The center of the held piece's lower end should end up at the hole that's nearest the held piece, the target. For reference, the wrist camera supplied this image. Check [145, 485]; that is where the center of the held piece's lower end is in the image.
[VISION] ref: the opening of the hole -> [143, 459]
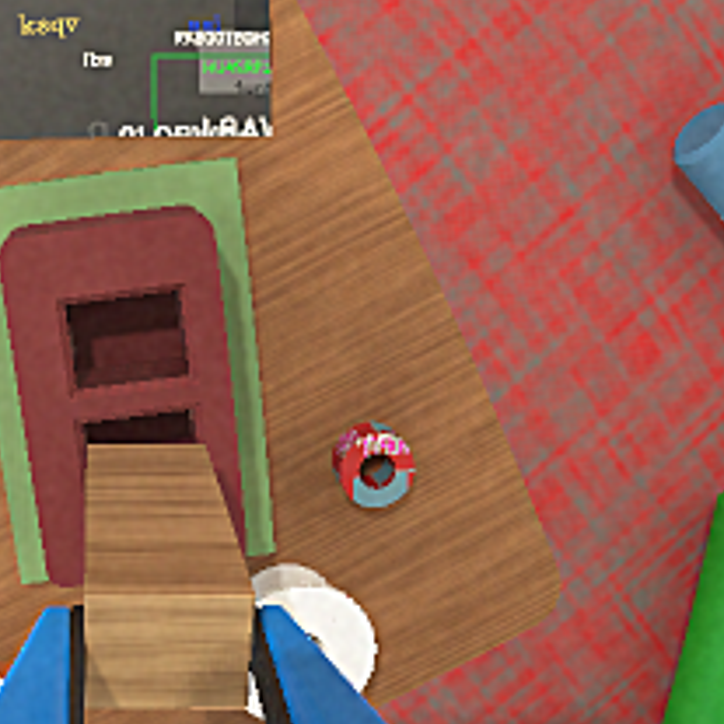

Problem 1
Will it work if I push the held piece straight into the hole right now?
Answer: Not yet. Turn the held piece 7.4° anticlockwise, as seen from its tail end. Then guide it straight in.
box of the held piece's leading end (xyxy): [86, 443, 204, 526]
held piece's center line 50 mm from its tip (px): [160, 596]
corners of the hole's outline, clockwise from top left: [81, 425], [194, 411], [203, 492], [92, 506]
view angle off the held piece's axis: 18.2°
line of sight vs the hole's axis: 17.7°
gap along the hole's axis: 16 mm
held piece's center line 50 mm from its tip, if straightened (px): [161, 600]
